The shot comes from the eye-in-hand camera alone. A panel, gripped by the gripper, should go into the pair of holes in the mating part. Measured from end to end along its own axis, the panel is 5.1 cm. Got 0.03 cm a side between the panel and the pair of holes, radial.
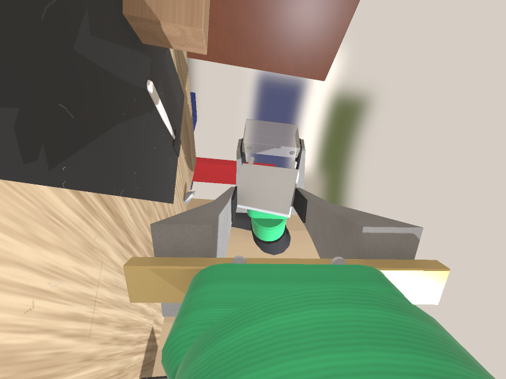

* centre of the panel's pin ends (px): (272, 159)
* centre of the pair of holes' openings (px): (270, 150)
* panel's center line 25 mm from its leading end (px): (266, 183)
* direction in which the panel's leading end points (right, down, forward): [0.27, -0.91, 0.31]
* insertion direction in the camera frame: [0.07, -0.81, 0.58]
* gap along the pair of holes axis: 8.3 mm
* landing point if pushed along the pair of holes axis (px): (272, 153)
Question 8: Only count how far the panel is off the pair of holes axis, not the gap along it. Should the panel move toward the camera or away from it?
toward
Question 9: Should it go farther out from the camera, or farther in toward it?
Farther in toward the camera, 3.9 mm.
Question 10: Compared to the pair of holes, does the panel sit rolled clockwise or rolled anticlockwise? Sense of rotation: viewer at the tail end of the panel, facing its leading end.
anticlockwise
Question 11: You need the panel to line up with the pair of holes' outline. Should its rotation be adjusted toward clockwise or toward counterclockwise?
It should be adjusted toward clockwise.
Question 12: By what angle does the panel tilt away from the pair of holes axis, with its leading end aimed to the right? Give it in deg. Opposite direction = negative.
13
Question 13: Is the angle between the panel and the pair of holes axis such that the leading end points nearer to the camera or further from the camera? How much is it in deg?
16° nearer
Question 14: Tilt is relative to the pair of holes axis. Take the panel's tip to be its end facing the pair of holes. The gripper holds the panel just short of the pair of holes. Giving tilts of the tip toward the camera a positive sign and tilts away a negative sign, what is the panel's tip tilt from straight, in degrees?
+16°
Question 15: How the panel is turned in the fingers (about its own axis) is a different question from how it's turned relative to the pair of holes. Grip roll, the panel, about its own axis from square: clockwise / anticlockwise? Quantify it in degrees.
18° anticlockwise
